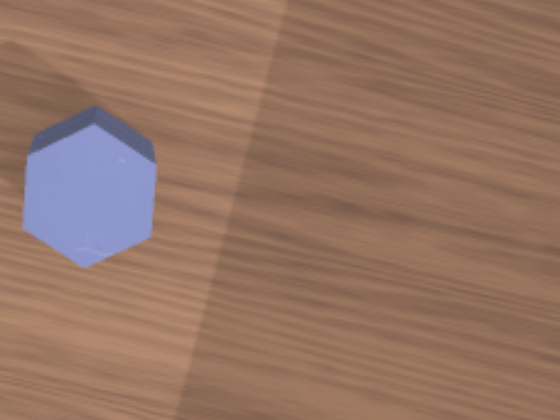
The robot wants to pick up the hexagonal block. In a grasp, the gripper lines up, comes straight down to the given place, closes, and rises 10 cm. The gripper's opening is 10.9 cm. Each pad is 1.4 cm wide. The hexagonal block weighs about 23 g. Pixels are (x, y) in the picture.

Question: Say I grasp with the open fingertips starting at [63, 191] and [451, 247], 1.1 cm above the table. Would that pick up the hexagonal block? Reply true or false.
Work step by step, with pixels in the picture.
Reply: Way in: a finger hits the hexagonal block at [42, 177].
Answer: false
